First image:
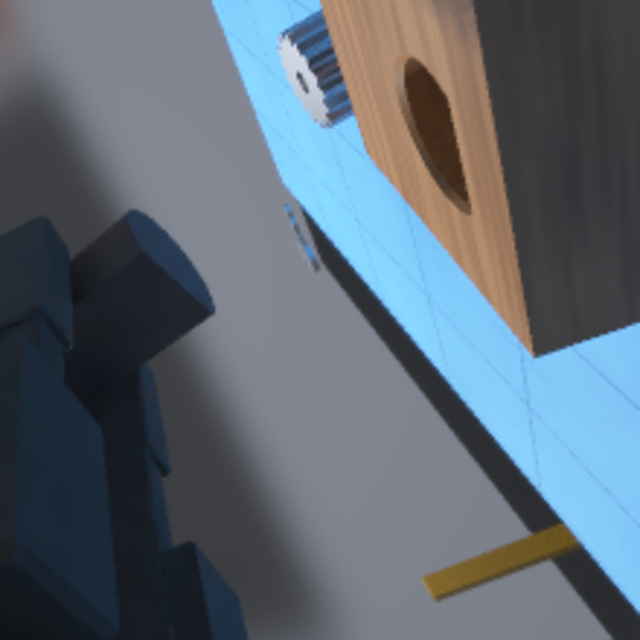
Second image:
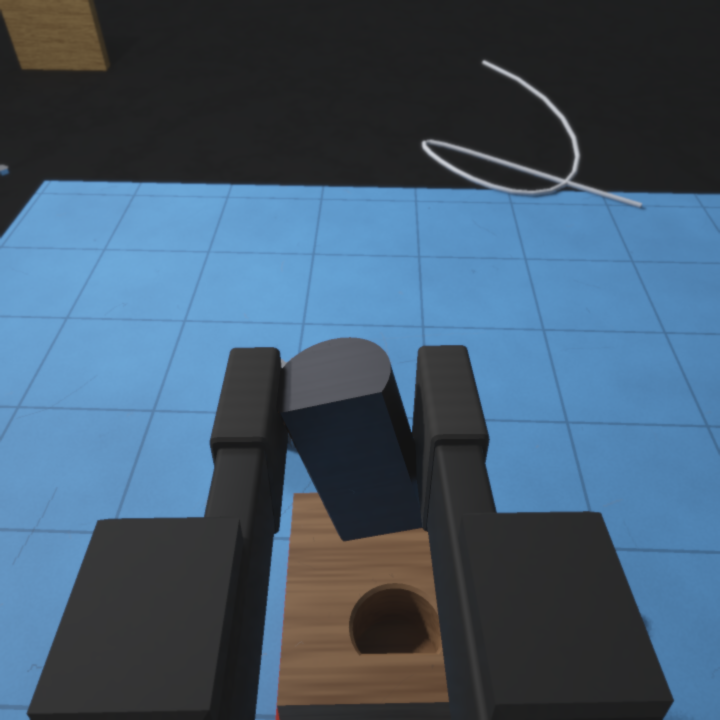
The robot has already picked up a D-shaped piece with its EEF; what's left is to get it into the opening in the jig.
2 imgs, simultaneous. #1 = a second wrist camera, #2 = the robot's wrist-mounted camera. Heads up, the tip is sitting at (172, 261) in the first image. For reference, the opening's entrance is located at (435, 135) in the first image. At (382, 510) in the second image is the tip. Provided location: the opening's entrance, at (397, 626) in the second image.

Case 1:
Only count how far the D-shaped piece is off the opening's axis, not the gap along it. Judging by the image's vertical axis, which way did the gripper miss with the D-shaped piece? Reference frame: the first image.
Down

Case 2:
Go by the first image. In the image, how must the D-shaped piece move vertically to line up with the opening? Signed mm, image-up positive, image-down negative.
+1.0 mm

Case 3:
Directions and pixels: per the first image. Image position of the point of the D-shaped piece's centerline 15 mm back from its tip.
(98, 318)

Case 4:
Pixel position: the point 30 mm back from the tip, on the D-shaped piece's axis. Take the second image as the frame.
(341, 405)

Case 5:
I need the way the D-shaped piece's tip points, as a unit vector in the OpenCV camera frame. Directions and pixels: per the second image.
[0.25, 0.73, 0.63]

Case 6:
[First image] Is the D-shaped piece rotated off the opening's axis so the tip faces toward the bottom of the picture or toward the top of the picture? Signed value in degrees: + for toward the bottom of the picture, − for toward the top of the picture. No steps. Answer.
-13

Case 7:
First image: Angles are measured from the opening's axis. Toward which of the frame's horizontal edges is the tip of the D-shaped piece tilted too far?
Toward the top edge

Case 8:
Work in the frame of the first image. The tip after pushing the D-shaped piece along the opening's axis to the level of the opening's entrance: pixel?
(428, 147)

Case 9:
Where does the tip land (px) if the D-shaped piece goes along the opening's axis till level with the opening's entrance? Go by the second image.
(379, 611)

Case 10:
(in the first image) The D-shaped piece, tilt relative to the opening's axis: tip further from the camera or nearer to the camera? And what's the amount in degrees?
nearer, 7°

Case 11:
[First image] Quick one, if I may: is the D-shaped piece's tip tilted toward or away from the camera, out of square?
Toward

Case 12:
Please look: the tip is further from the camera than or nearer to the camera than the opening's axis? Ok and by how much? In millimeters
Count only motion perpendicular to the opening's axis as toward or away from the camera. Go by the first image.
further, 5.3 mm

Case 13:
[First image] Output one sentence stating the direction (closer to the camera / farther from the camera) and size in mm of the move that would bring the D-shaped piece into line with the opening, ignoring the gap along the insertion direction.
Move it 5.3 mm closer to the camera.
